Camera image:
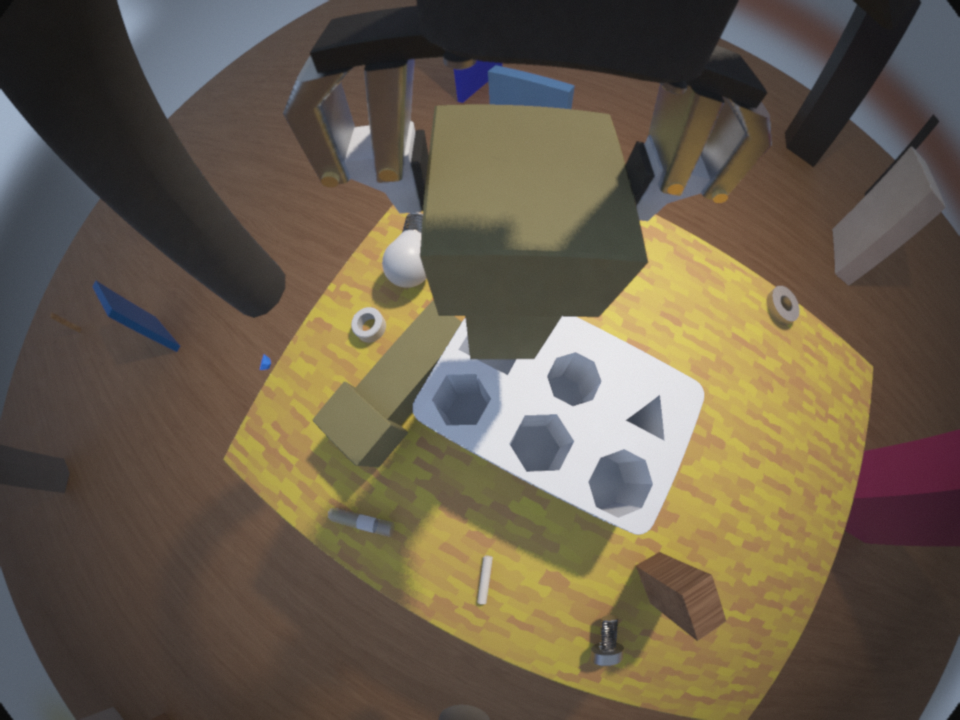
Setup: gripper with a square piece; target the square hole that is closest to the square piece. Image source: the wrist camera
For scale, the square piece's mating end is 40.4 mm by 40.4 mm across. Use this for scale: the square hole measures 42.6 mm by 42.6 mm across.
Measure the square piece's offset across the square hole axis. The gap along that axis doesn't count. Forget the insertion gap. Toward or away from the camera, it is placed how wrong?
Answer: Too much toward the camera

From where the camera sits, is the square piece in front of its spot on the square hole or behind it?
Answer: in front

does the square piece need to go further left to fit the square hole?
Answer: yes

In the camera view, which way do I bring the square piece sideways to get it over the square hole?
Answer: To the left

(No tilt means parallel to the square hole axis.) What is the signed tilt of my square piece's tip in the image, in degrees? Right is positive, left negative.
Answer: -3°

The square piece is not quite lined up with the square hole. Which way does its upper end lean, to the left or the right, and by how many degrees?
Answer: To the right, 3°

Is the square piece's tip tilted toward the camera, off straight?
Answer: No.

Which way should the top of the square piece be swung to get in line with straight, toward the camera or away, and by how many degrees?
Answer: Away from the camera, 5°

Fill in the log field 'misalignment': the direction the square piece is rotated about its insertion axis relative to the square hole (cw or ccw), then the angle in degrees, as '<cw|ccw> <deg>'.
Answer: ccw 29

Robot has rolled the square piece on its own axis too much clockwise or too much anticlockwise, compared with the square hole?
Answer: anticlockwise

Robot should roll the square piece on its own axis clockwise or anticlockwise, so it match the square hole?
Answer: clockwise
